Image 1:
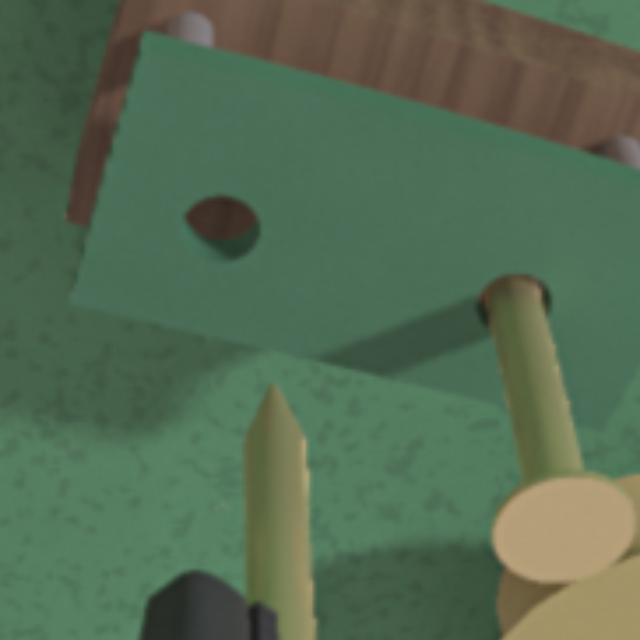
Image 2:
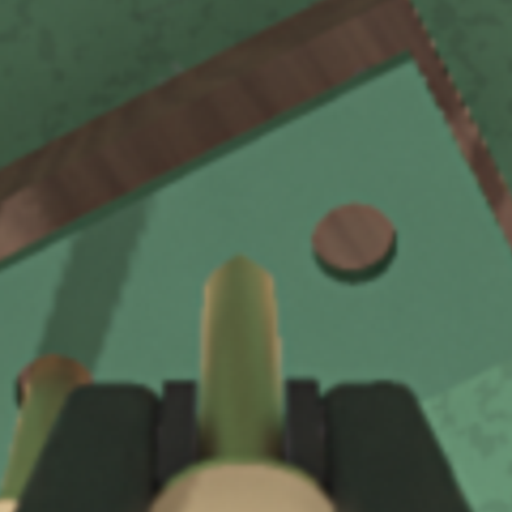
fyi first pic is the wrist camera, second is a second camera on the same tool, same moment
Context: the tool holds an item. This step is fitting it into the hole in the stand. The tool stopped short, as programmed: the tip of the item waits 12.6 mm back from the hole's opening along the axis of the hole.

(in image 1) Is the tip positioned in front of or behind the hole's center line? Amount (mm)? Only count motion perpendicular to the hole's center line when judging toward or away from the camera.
9.7 mm behind
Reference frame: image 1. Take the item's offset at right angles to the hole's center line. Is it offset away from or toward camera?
Away
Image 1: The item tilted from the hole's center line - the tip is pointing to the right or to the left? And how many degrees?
0.0°
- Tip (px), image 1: (272, 386)
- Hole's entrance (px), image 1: (220, 229)
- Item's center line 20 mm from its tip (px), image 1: (276, 529)
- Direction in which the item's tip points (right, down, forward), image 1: [0.00, -0.71, 0.70]
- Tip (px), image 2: (239, 257)
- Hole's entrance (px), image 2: (354, 244)
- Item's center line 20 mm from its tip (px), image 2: (240, 351)
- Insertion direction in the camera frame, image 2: [0.02, -0.33, 0.94]
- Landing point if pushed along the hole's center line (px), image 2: (239, 209)
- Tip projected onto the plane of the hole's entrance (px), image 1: (270, 309)
